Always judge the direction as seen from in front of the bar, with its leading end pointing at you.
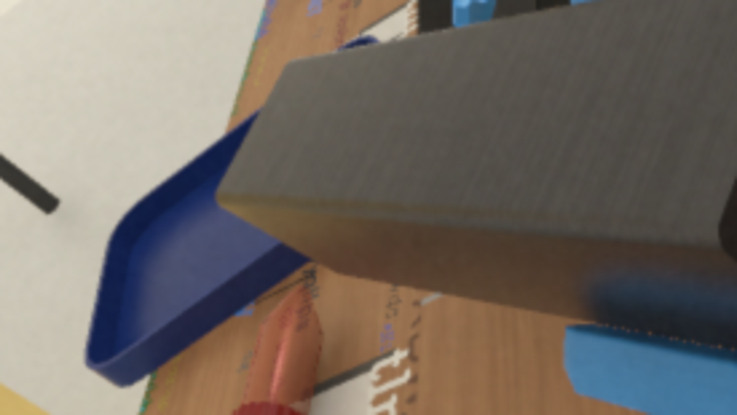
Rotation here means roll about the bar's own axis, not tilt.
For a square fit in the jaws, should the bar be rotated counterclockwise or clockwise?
Clockwise
